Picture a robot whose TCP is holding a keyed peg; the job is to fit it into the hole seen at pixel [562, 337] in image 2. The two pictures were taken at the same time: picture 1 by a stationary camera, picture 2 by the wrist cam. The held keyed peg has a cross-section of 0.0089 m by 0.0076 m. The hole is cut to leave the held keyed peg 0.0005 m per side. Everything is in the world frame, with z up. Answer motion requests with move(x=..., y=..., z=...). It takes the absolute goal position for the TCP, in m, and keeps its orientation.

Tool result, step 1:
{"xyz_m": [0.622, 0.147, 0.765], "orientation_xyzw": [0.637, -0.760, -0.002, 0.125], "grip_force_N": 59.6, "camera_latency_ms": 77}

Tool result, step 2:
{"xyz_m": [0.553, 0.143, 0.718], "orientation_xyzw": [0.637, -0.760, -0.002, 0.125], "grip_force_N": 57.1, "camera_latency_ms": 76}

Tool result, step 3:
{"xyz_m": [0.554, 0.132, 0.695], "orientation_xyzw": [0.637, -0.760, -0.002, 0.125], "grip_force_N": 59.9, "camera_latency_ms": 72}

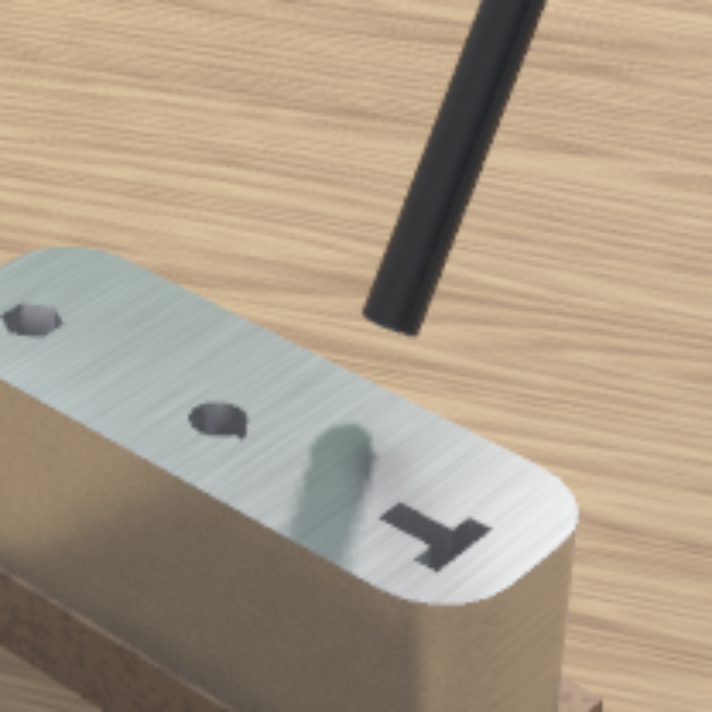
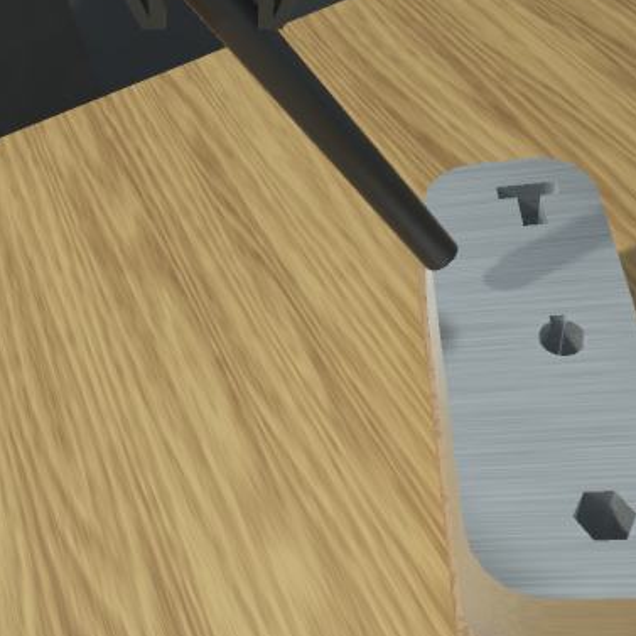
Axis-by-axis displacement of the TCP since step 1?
[-0.068, -0.015, -0.070]

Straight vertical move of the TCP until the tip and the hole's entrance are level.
move(x=0.554, y=0.132, z=0.683)
